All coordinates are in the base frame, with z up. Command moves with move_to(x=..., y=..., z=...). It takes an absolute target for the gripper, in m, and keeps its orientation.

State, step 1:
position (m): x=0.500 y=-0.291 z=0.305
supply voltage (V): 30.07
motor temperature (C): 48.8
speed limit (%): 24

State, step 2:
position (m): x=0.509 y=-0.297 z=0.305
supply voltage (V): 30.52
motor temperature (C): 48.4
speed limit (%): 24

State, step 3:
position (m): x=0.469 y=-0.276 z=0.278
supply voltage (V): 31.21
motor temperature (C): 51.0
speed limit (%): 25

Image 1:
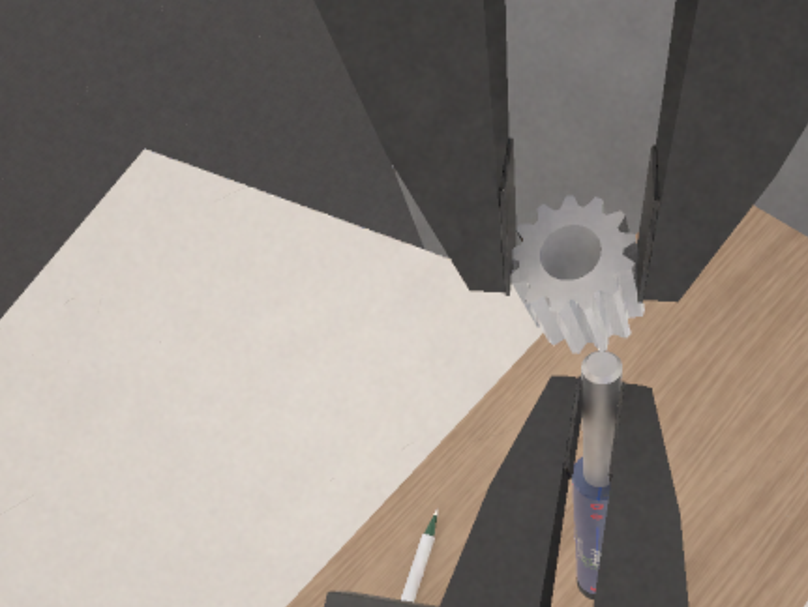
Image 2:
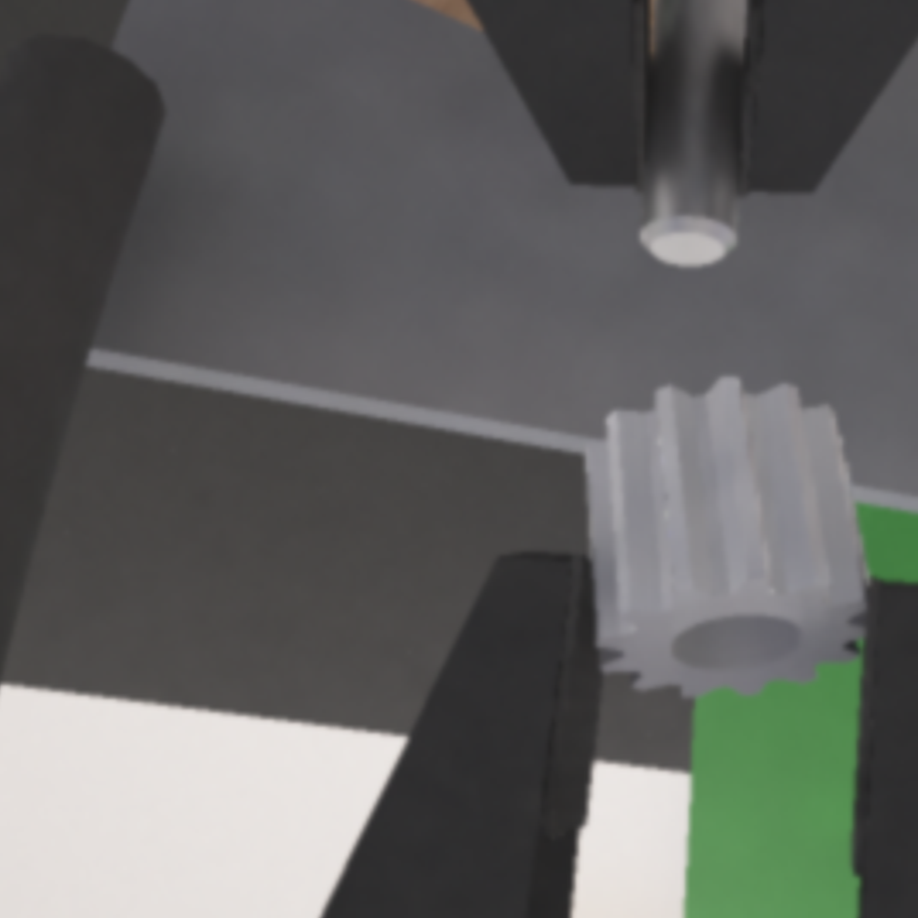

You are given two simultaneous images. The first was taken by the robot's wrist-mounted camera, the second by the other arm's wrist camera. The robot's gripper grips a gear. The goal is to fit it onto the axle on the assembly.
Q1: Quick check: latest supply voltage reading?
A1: 31.21 V
